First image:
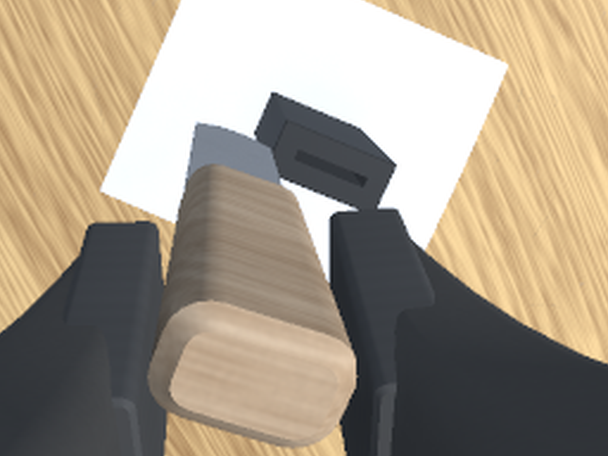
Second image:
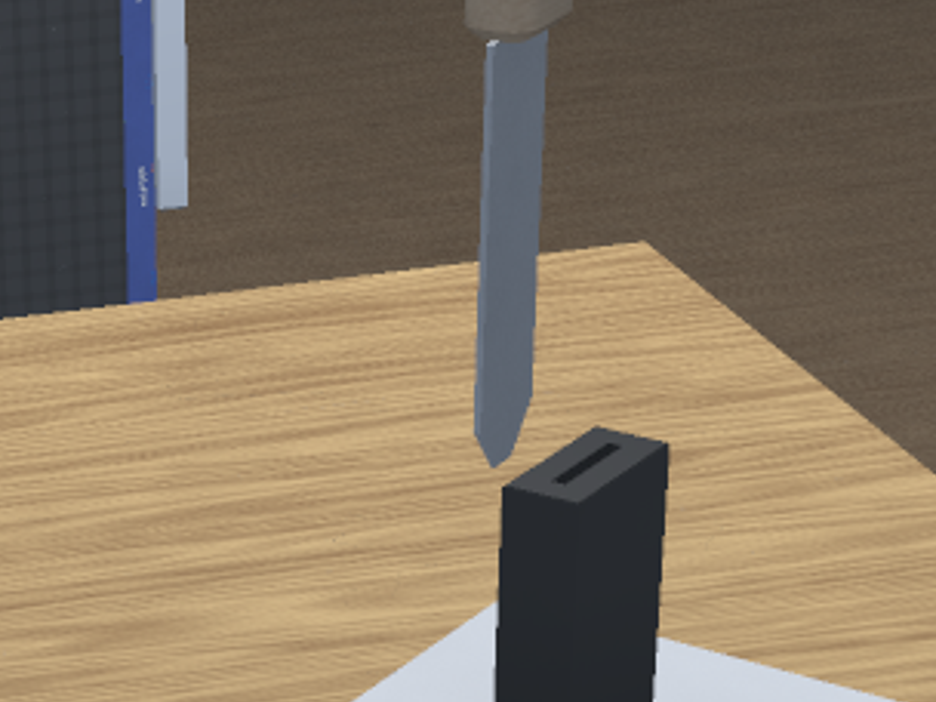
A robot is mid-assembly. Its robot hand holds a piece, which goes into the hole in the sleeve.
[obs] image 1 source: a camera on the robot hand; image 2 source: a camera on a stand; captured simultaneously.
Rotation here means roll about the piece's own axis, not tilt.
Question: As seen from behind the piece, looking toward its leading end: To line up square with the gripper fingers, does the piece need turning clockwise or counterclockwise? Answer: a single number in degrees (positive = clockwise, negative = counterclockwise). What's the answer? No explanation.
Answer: -23
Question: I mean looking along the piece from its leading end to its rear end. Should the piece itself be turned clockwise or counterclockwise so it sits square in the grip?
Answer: clockwise
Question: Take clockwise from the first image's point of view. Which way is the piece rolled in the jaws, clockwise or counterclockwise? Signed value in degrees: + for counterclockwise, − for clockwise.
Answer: -23
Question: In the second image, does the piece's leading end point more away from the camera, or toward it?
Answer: away
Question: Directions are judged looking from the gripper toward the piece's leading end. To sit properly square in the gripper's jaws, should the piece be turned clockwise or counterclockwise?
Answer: counterclockwise
